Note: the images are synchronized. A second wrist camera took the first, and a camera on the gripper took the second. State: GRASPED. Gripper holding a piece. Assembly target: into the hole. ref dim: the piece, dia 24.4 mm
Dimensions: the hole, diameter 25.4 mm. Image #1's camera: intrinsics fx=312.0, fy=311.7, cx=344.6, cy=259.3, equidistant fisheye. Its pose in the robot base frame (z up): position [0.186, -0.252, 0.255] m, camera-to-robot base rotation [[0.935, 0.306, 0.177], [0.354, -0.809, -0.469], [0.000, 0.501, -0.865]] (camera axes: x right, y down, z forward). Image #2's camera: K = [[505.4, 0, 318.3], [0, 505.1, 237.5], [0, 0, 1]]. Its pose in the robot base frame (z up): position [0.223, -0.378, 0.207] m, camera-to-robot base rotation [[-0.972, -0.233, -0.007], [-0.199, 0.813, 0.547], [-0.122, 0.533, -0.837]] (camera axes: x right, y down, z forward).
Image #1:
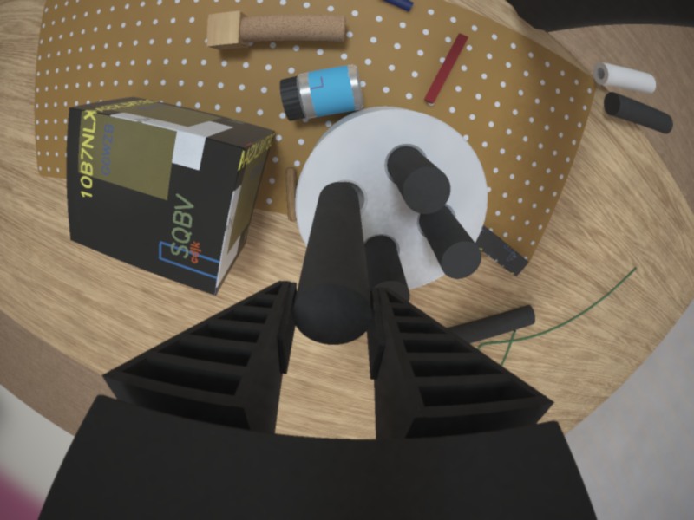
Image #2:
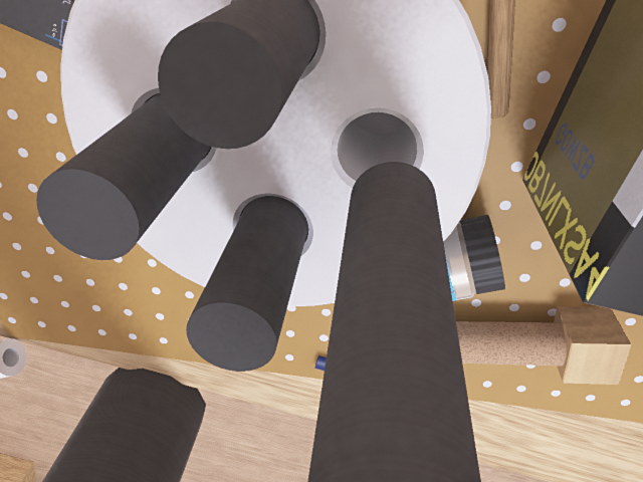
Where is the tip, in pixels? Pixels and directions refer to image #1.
(338, 201)
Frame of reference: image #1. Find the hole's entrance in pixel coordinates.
(345, 200)
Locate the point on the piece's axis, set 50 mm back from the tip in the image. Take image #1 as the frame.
(336, 237)
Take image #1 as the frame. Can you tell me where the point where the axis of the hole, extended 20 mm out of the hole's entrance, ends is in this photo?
(345, 211)
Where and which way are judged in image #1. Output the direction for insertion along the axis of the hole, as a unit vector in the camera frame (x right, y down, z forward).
[0.00, -0.50, 0.87]
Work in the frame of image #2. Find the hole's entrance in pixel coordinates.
(376, 153)
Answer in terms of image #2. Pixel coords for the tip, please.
(392, 200)
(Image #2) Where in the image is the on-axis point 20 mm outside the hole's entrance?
(374, 181)
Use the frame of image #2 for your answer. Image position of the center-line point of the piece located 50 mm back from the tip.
(392, 316)
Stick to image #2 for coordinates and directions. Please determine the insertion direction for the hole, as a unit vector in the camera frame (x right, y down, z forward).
[0.12, -0.53, 0.84]
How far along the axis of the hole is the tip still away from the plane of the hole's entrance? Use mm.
20.2 mm
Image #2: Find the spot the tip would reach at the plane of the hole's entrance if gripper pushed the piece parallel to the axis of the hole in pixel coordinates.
(392, 171)
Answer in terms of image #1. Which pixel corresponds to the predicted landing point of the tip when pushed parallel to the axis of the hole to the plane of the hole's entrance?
(339, 191)
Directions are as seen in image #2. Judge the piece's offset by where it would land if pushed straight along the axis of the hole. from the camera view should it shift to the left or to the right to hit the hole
to the left
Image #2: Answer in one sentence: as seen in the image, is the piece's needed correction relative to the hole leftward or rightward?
Its needed correction is leftward.
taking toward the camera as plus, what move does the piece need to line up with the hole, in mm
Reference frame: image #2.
+6.1 mm
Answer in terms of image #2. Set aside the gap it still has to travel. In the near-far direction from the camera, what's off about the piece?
It's too far from the camera.
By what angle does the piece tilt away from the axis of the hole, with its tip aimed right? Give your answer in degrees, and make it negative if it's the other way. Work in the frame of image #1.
0.0
